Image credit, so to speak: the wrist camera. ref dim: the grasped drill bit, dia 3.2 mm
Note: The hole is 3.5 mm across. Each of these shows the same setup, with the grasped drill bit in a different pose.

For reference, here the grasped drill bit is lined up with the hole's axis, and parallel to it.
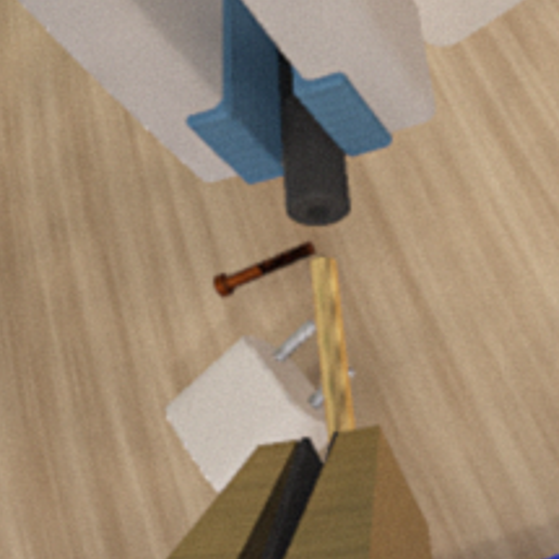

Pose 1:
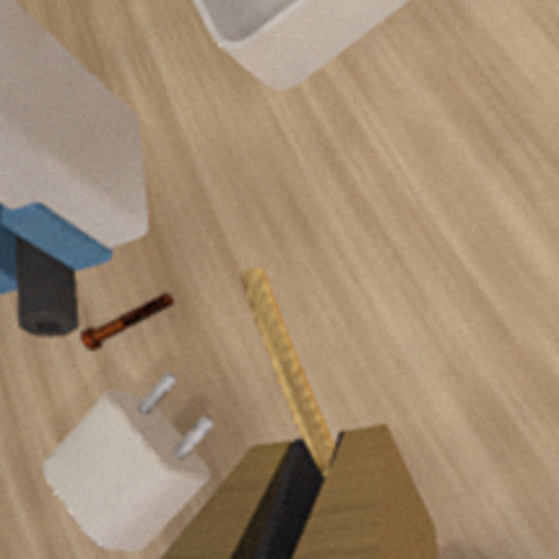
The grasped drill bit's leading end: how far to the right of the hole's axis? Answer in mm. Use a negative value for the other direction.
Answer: 26
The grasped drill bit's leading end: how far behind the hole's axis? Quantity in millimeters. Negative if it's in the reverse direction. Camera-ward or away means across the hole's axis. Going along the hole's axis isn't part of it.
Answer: -15
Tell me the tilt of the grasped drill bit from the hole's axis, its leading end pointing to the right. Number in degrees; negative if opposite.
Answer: -9
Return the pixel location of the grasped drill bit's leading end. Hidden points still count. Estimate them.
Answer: (251, 272)
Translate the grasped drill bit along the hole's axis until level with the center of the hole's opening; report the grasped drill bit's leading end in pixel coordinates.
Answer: (250, 264)
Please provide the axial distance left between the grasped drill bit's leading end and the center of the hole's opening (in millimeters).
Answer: 1 mm

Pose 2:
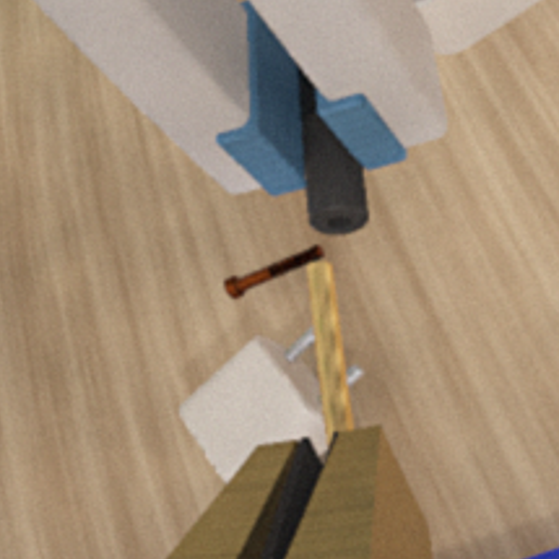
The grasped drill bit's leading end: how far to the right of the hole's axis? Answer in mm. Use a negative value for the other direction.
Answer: -3
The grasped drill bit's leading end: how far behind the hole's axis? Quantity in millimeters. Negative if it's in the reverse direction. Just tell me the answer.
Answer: -8
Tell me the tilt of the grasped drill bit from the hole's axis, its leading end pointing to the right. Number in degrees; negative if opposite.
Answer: -1
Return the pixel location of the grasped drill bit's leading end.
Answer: (319, 265)
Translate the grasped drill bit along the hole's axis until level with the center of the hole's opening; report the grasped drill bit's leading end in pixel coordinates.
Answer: (313, 196)
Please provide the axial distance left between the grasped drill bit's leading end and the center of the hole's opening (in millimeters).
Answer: 10 mm

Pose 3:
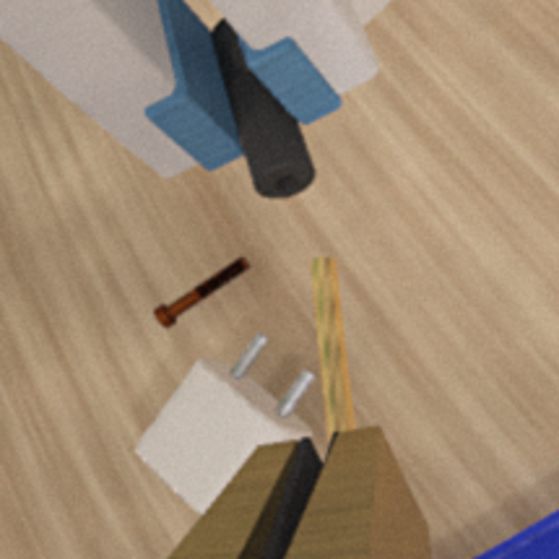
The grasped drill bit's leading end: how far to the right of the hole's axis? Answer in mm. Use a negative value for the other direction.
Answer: 1
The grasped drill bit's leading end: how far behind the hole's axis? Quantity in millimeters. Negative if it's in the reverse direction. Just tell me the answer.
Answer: 1
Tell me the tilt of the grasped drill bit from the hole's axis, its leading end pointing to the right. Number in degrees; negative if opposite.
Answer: 13
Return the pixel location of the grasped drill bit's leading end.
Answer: (323, 260)
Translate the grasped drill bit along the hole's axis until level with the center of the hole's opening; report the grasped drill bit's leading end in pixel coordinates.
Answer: (296, 183)
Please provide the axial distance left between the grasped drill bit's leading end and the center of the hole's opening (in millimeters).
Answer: 12 mm

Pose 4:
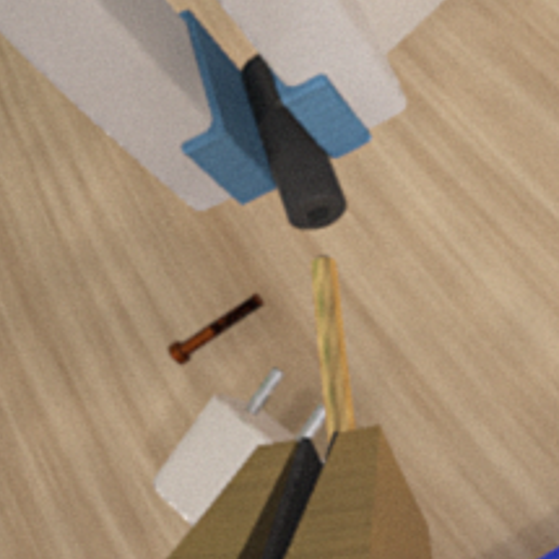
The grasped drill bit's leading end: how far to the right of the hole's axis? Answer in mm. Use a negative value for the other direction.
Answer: -2
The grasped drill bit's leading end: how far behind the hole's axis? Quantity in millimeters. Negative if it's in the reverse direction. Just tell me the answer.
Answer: -5
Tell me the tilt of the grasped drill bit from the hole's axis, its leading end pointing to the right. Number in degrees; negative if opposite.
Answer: 13
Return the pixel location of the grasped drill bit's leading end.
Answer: (323, 260)
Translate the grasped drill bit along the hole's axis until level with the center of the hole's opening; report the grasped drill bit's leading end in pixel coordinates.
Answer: (300, 197)
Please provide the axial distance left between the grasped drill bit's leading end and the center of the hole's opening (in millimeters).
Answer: 10 mm
